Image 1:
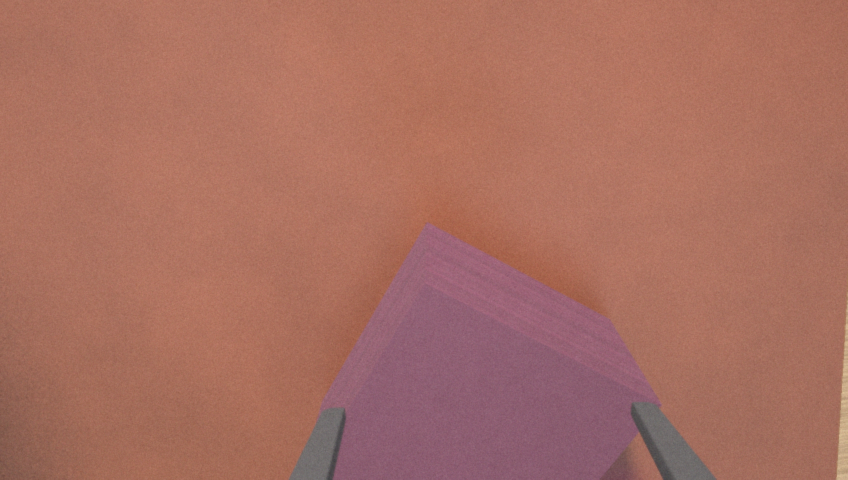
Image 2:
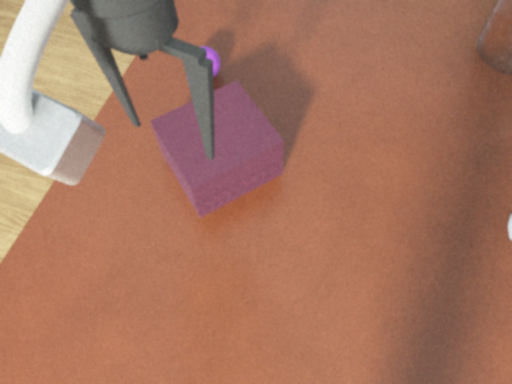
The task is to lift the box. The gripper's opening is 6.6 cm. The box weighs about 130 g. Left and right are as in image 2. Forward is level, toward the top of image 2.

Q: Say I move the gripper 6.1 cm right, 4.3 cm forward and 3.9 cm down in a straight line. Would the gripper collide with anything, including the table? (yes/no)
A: no
